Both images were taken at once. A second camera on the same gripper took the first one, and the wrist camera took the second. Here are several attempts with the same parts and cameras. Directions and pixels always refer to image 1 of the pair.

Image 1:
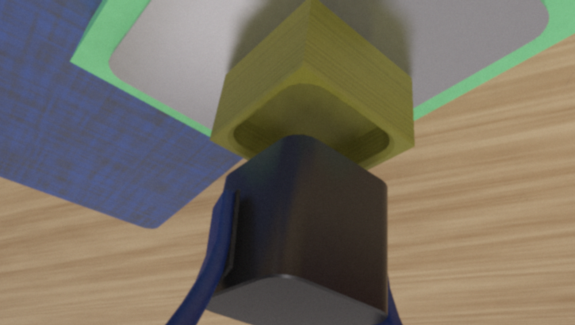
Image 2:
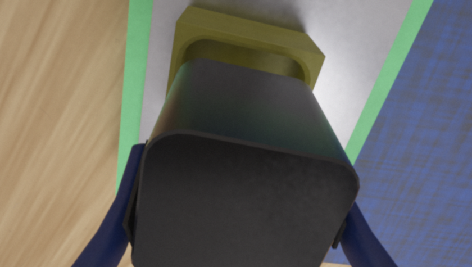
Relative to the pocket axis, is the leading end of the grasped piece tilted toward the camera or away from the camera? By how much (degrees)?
0°
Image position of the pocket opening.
[309, 143]
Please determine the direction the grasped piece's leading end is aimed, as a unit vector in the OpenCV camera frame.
[0.09, -0.84, 0.53]

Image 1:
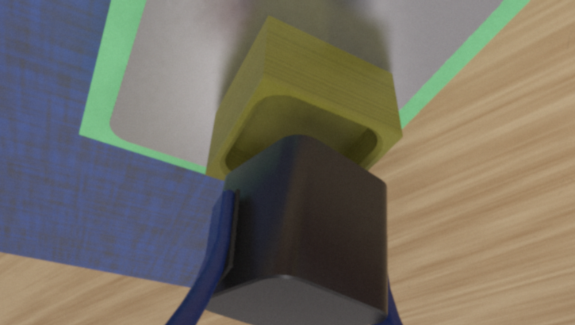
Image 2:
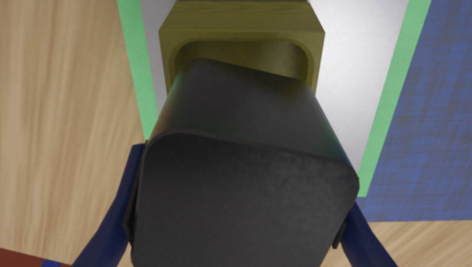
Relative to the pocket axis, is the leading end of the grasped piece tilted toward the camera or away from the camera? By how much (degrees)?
6° toward
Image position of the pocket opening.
[299, 156]
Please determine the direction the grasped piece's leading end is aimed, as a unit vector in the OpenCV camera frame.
[0.09, -0.84, 0.53]

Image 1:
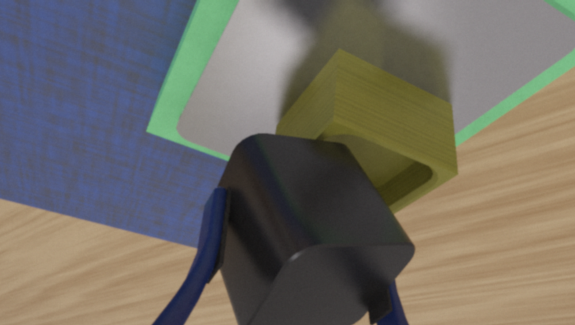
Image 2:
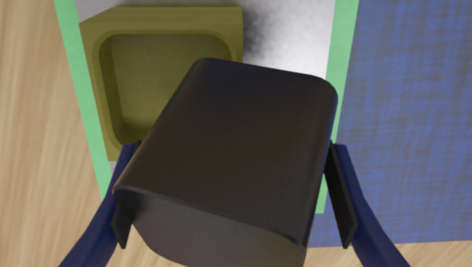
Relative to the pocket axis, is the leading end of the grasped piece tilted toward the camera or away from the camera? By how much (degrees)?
12° away
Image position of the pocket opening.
[356, 182]
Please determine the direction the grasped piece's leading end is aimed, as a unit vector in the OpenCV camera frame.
[-0.38, -0.69, 0.62]
